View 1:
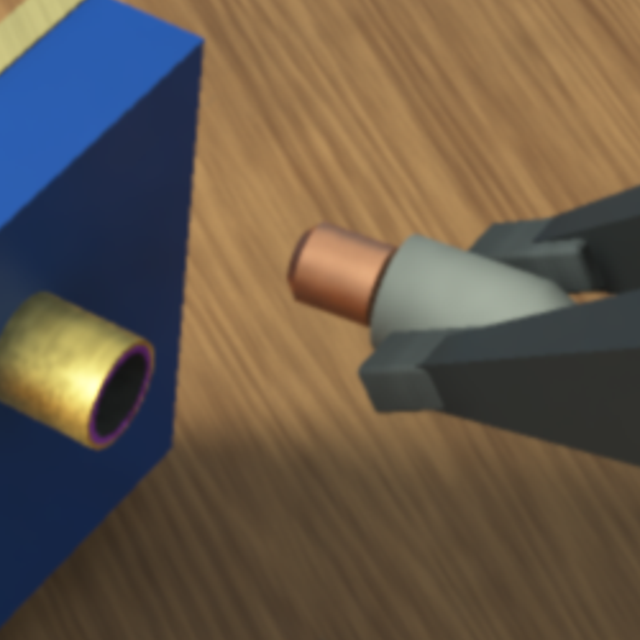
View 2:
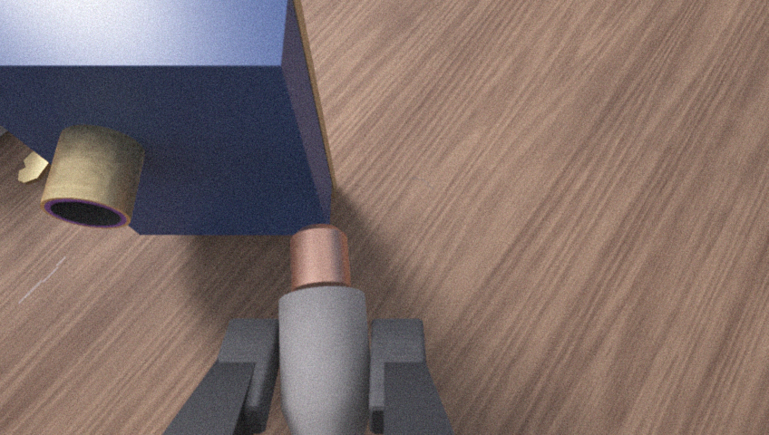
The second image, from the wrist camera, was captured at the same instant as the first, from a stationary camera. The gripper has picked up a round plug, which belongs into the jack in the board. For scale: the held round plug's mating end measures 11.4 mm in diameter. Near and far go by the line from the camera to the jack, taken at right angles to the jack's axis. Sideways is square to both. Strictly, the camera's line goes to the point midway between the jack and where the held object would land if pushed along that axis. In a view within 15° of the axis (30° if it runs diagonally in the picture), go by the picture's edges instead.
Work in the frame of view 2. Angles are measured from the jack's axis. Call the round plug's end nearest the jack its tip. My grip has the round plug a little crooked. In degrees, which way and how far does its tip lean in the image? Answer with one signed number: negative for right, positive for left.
5°
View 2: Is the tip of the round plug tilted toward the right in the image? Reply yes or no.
no
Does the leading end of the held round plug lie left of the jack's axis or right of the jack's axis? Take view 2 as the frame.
Right
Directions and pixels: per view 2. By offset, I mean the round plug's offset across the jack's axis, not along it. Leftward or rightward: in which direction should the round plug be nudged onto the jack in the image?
Leftward
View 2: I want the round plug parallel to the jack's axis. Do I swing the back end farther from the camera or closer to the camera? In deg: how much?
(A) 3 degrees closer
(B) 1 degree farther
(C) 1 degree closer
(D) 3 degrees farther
D
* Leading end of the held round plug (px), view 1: (300, 257)
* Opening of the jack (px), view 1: (120, 394)
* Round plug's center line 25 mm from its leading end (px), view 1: (473, 319)
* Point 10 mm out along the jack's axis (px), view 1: (187, 428)
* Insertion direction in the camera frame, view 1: [-0.80, -0.41, 0.43]
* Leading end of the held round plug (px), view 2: (318, 231)
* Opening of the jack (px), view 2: (86, 214)
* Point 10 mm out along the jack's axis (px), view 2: (74, 264)
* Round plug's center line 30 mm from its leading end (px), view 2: (327, 386)
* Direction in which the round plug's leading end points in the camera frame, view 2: [-0.11, -0.91, 0.40]
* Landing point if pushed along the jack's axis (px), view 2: (318, 229)
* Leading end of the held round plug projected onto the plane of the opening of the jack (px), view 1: (296, 256)
